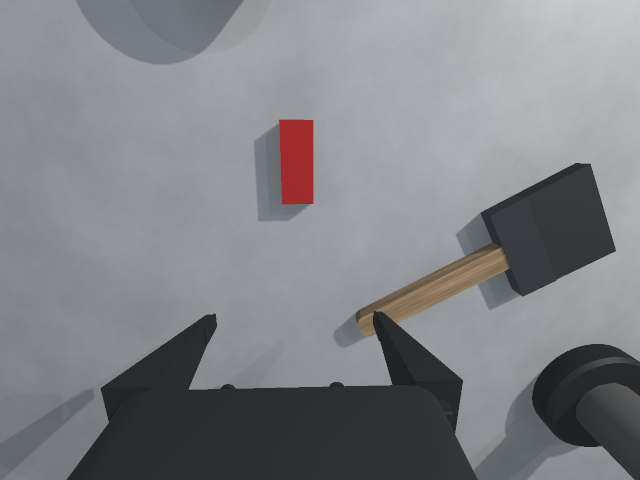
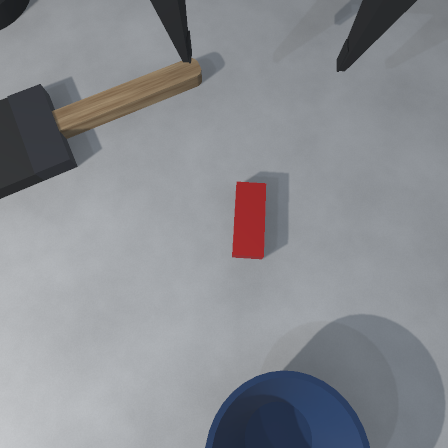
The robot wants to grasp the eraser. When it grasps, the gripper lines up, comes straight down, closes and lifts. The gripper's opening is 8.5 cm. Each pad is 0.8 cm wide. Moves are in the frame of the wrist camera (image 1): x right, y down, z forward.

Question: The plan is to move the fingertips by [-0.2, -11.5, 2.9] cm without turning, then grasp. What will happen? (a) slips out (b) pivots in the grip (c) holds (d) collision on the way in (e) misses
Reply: c

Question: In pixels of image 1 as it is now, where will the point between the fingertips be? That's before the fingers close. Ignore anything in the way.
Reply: [296, 127]

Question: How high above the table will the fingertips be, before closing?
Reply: 0.7 cm
